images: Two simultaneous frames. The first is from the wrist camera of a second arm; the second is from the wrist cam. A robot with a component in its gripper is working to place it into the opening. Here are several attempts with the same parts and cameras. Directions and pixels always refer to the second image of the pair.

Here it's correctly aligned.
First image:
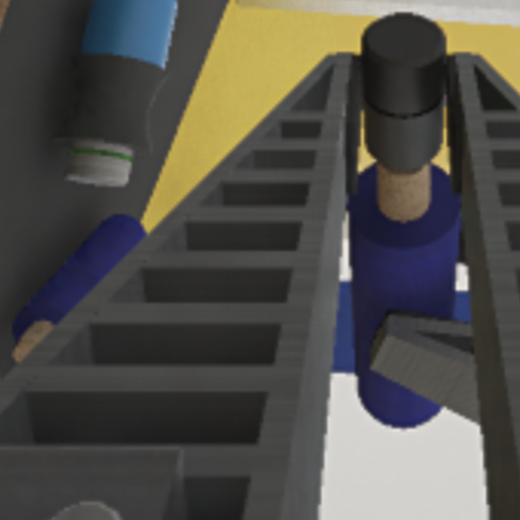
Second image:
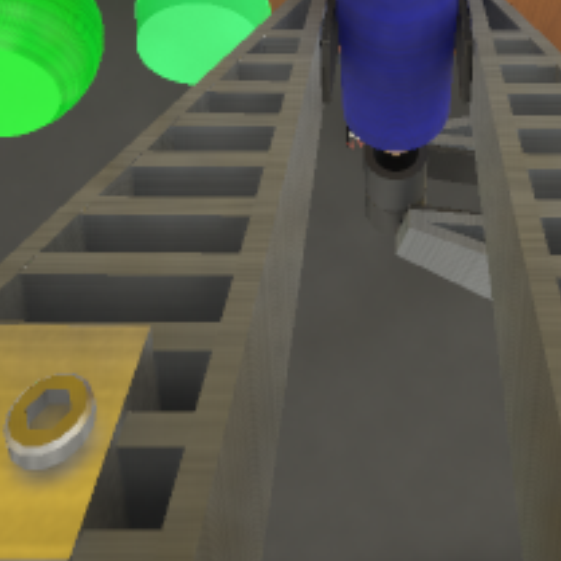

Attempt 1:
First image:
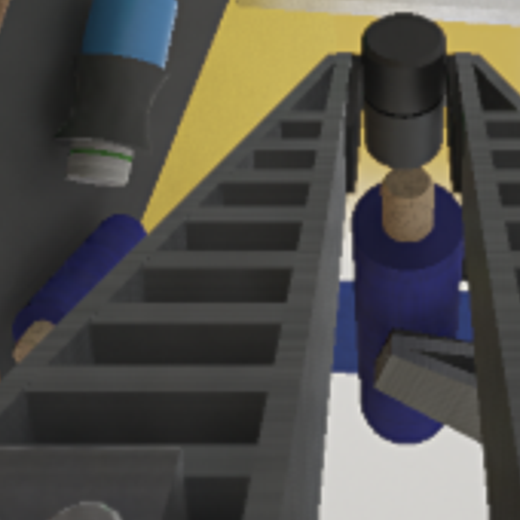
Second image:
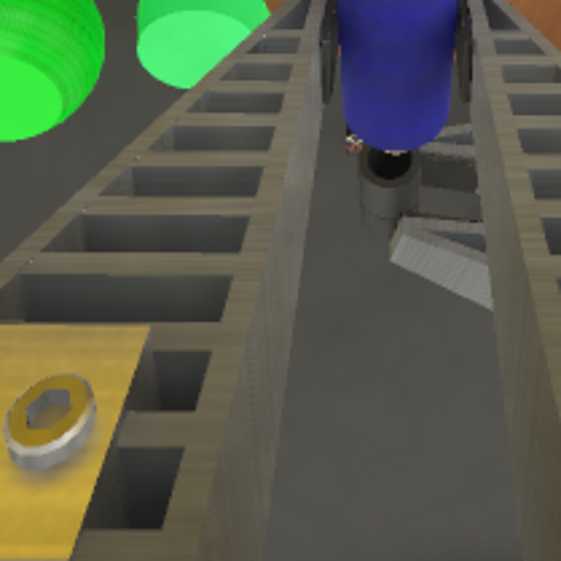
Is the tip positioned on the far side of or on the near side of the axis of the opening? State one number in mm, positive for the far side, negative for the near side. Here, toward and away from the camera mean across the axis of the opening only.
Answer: -1
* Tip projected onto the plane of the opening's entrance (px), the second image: [395, 162]
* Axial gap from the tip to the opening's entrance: 9 mm

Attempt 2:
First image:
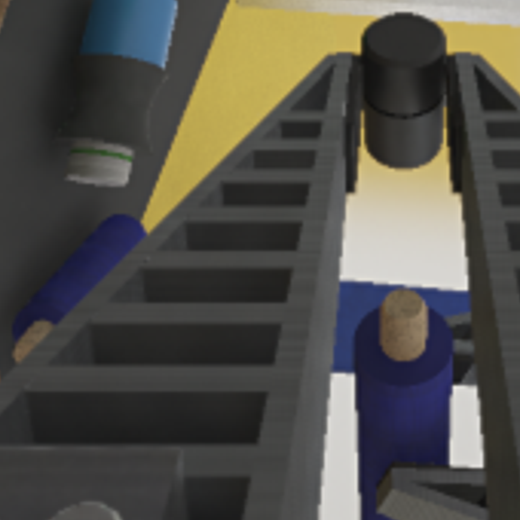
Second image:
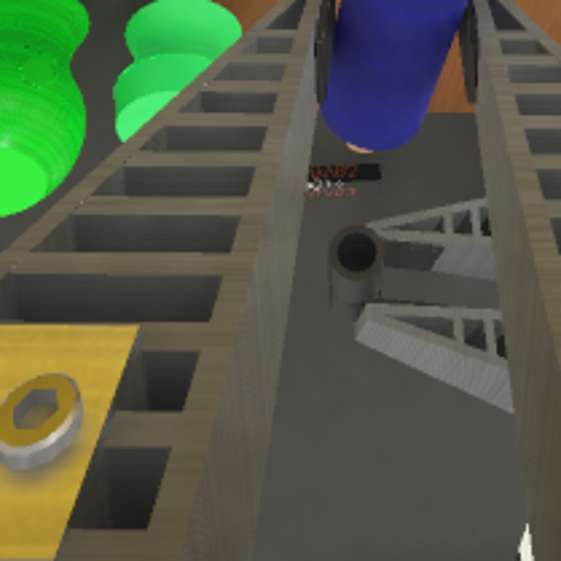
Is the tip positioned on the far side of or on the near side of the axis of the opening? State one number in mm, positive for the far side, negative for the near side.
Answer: 0
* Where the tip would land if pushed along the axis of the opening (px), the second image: [356, 252]
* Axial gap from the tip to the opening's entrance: 49 mm

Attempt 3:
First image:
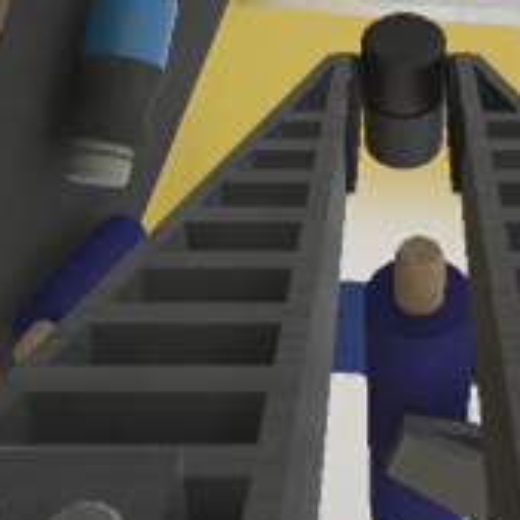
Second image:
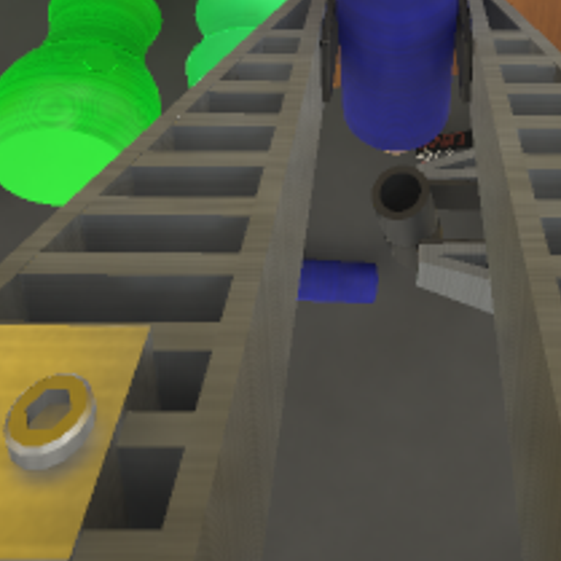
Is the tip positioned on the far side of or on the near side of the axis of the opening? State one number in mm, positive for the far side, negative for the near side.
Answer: -4
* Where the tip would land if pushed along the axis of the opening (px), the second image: [416, 202]
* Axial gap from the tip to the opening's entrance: 26 mm

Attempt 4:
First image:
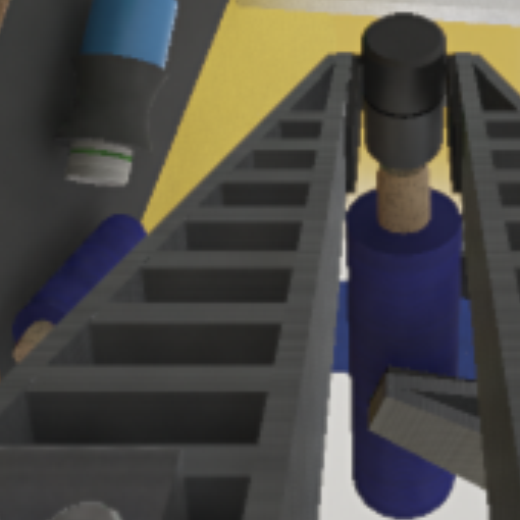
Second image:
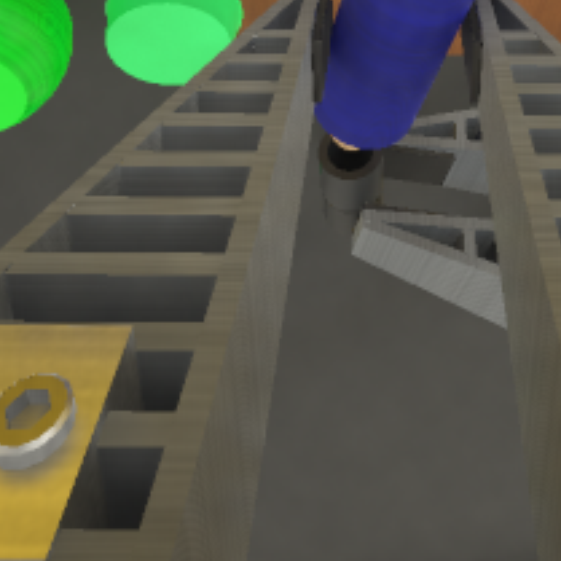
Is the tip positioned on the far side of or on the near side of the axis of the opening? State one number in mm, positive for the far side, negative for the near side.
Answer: 0
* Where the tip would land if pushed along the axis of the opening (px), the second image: [350, 150]
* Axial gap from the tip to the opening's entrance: 6 mm
